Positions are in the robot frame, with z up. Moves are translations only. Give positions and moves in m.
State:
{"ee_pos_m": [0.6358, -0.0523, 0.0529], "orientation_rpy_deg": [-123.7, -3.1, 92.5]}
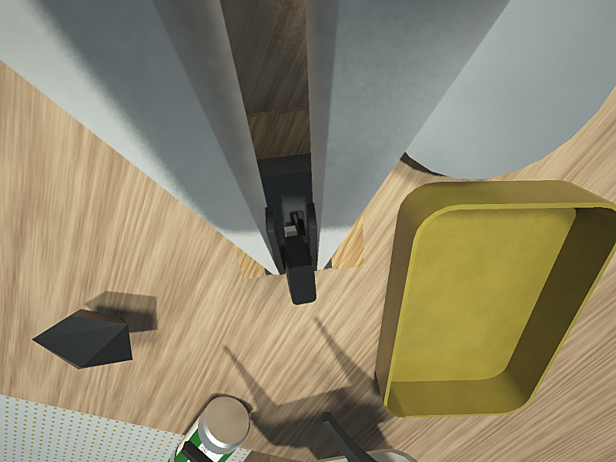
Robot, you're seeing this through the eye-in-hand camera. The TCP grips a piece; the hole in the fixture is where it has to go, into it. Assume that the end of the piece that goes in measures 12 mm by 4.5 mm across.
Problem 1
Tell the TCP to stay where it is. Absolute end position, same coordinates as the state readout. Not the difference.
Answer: [0.6358, -0.0523, 0.0529]
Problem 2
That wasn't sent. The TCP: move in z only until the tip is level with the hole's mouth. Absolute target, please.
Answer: [0.6358, -0.0523, 0.0429]
